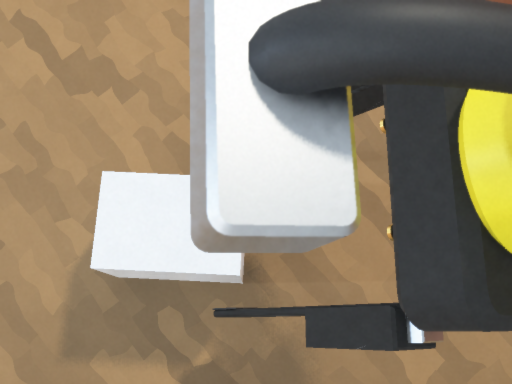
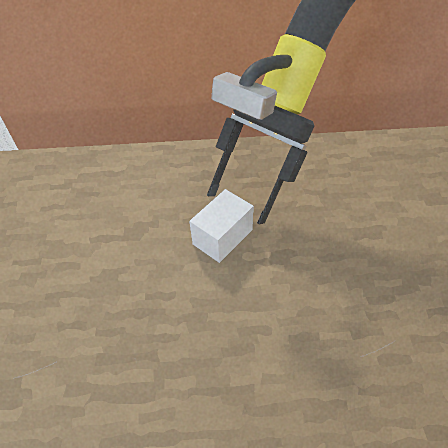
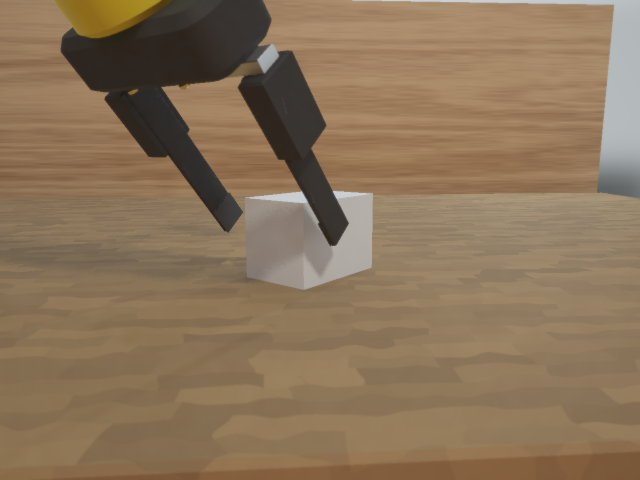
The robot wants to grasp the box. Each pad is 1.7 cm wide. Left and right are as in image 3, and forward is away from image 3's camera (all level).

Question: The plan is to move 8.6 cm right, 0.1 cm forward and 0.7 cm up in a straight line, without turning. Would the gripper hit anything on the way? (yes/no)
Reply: yes
